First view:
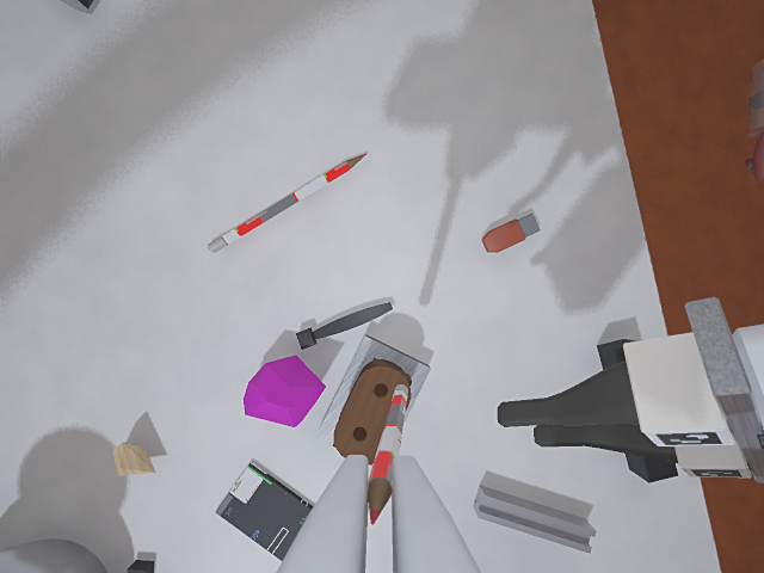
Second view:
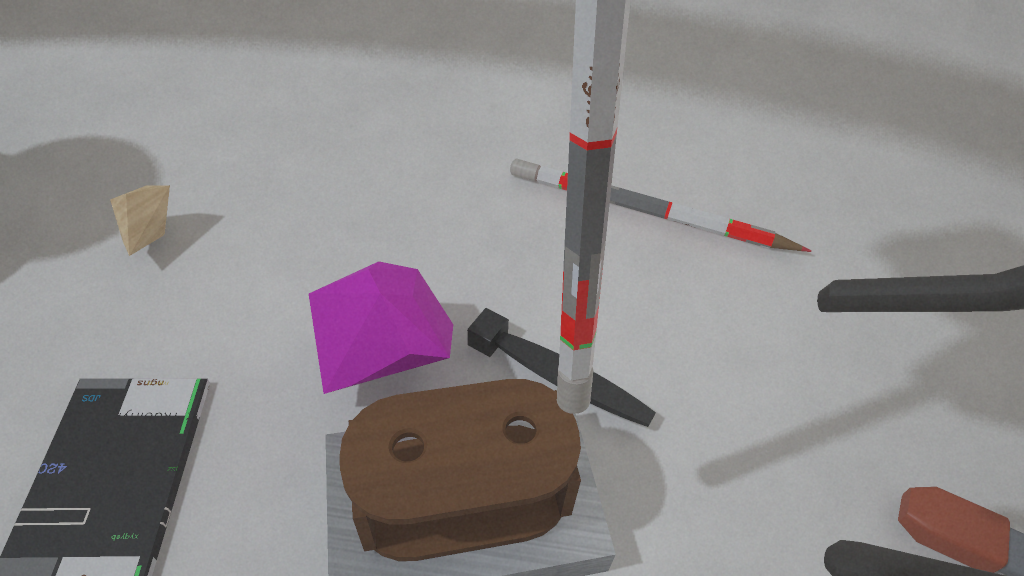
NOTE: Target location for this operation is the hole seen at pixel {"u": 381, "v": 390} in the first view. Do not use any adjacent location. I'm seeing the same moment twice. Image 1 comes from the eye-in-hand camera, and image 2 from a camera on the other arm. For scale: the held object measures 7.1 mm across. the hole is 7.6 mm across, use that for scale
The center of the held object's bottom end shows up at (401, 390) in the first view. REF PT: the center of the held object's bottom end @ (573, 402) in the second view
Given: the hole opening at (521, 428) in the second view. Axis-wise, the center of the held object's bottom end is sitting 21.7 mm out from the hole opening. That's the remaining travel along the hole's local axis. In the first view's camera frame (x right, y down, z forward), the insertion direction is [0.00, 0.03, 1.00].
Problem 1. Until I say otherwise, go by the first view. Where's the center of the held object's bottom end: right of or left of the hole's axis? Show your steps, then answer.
Leading end at (401, 390), hole at (381, 390)
Gap along the axis ≈ 21.7 mm
Pushed straight in, it lands at (399, 382)
Its miss has a component of 18.4 px right
Scale that way ≈ 1.76 px/mm
Offset = 18.4 / 1.76 = 10.5 mm
Final answer: right
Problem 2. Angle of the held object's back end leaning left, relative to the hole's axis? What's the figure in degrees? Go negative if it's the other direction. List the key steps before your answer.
Leading end at (401, 390)
50 mm back along its center line: (394, 420)
If it were straight, that would be at (407, 420)
The difference has a component of 12.5 px left
At about 2.56 px/mm, that's 12.5 / 2.56 = 4.9 mm
Its back end leans asin(4.9 / 50) = 6° that way, so its leading end points right
Final answer: 6
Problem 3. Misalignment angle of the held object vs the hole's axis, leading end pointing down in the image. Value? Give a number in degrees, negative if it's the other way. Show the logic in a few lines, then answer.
Leading end at (401, 390)
50 mm back along its center line: (394, 420)
If it were straight, that would be at (407, 420)
The difference has a component of 0.2 px down in the image
At about 2.59 px/mm, that's 0.2 / 2.59 = 0.1 mm
Its back end leans asin(0.1 / 50) = 0° that way
Final answer: 0
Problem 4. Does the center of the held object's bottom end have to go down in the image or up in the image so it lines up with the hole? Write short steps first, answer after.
Leading end at (401, 390), hole at (381, 390)
Gap along the axis ≈ 21.7 mm
Pushed straight in, it lands at (399, 382)
Its miss has a component of 8.3 px up in the image
Scale that way ≈ 1.77 px/mm
Offset = 8.3 / 1.77 = 4.7 mm
Final answer: down
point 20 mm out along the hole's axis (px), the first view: (381, 399)
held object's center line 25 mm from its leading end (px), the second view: (579, 324)
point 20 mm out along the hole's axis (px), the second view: (525, 383)
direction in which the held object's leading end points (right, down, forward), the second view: [0.02, 0.70, 0.71]
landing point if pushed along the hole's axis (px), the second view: (563, 449)
